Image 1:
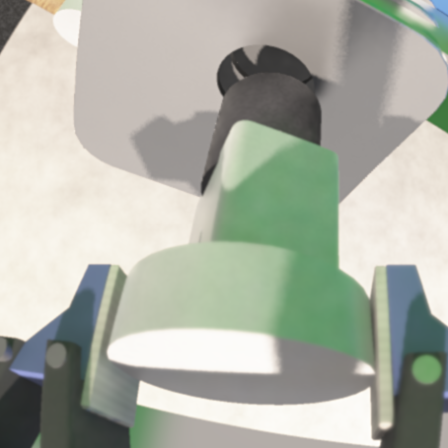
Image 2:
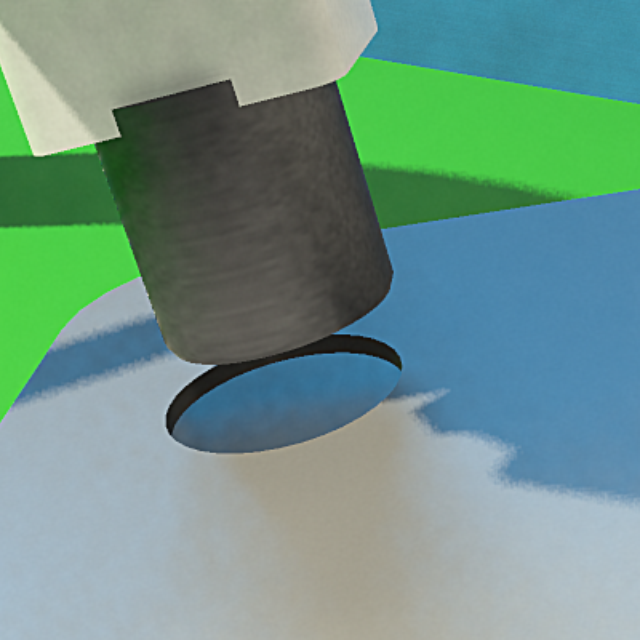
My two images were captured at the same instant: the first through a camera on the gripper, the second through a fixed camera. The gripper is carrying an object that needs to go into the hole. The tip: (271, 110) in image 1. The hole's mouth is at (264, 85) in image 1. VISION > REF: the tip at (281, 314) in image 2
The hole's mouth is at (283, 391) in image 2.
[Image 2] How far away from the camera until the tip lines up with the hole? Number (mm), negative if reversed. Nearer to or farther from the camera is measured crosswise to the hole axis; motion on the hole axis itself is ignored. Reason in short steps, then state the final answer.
Image 2: tip at (281, 314), hole at (283, 391)
Image 1: tip at (271, 110), hole at (264, 85)
Let g be the gap along the axis, d the offset away from image 2's camera, and s the offset to the right in image 2
s ≈ 2.3 mm
In image 2 it looks 8.6 mm out along the axis: 0.91 g + 0.42 d = 8.6
In image 1 it looks 4.0 mm across the axis (right is positive): 0.98 d + 0.17 s = 4.0
Solving: g = 7.8 mm, d = 3.7 mm
Answer: -3.7
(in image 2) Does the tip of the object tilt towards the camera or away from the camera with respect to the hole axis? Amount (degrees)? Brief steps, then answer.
Tip at (281, 314)
30 mm back along its center line: (200, 67)
If it were straight, that would be at (213, 69)
The difference has a component of 6.6 px away from the camera
At about 2.46 px/mm, that's 6.6 / 2.46 = 2.7 mm
Its tail end leans asin(2.7 / 30) = 5° that way, so its tip points towards the camera
Answer: towards, 5°
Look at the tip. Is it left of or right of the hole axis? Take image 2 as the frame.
right
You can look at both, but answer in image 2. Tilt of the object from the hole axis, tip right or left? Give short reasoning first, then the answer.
Tip at (281, 314)
30 mm back along its center line: (200, 67)
If it were straight, that would be at (213, 69)
The difference has a component of 12.0 px left
At about 9.13 px/mm, that's 12.0 / 9.13 = 1.3 mm
Its tail end leans asin(1.3 / 30) = 2° that way, so its tip points right
Answer: right
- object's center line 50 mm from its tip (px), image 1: (250, 269)
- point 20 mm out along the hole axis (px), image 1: (249, 133)
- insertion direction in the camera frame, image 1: [0.10, -0.87, 0.48]
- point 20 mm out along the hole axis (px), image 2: (238, 234)
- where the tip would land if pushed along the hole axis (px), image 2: (298, 373)
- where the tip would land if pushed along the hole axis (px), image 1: (276, 93)
